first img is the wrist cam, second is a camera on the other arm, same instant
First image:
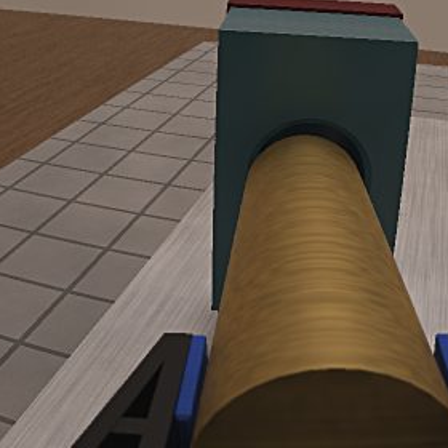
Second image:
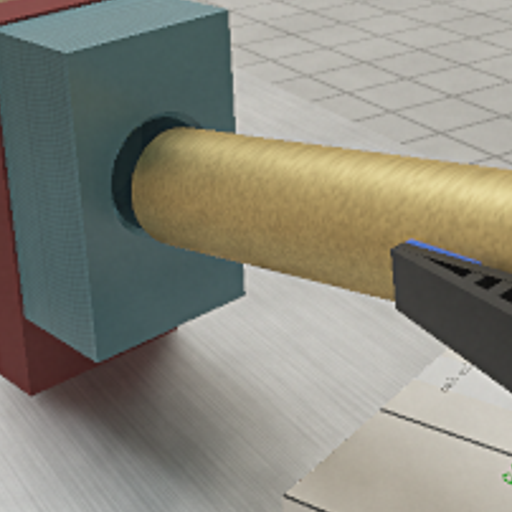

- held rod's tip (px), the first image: (303, 192)
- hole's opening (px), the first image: (309, 178)
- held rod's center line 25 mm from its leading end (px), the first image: (306, 220)
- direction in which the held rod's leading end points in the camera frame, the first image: [-0.01, -0.10, 0.99]
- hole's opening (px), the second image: (162, 175)
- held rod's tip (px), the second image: (180, 186)
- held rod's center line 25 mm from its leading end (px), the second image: (239, 197)
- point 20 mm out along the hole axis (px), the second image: (209, 194)
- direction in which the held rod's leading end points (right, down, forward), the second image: [-0.63, -0.06, 0.78]
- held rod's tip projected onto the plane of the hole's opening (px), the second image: (158, 177)
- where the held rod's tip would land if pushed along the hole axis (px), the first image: (303, 178)
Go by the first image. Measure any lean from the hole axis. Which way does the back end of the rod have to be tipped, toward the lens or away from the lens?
Away from the lens
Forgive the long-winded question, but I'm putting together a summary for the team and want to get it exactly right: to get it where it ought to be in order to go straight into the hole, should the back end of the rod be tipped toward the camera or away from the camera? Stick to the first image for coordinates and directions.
Away
